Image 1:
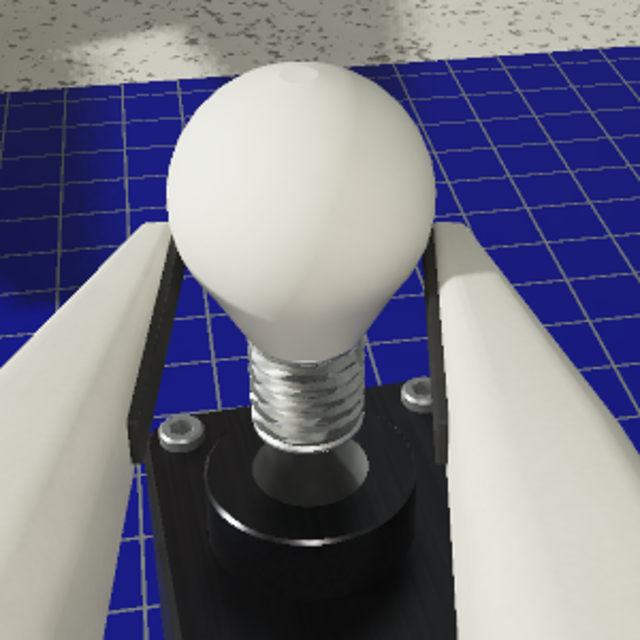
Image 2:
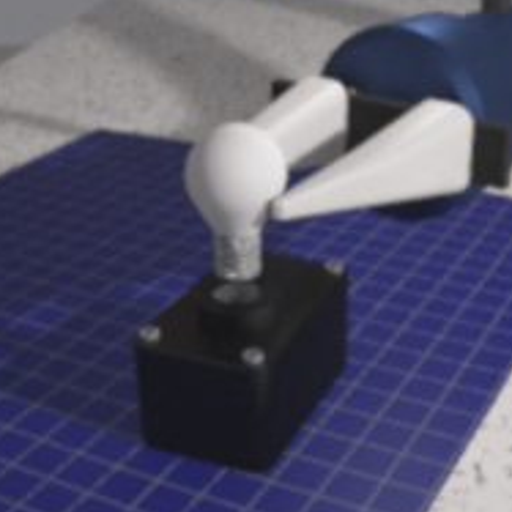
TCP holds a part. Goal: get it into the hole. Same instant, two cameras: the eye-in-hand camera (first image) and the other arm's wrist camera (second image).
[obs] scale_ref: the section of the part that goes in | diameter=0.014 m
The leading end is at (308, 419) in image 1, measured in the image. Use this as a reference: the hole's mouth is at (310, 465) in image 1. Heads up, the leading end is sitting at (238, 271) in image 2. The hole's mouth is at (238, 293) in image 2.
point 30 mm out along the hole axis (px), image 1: (304, 263)
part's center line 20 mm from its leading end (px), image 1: (304, 282)
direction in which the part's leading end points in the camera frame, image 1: [0.00, 0.86, 0.50]
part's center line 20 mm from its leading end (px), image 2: (236, 210)
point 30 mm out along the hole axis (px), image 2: (235, 202)
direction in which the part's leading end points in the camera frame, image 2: [-0.02, 0.89, 0.46]
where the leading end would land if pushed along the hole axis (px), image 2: (238, 293)
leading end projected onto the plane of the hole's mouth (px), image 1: (309, 466)
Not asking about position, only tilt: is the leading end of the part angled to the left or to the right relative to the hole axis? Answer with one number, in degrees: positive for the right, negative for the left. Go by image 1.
0
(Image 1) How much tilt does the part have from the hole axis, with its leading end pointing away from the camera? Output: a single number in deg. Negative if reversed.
0
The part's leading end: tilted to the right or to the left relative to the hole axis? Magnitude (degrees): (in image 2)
0°
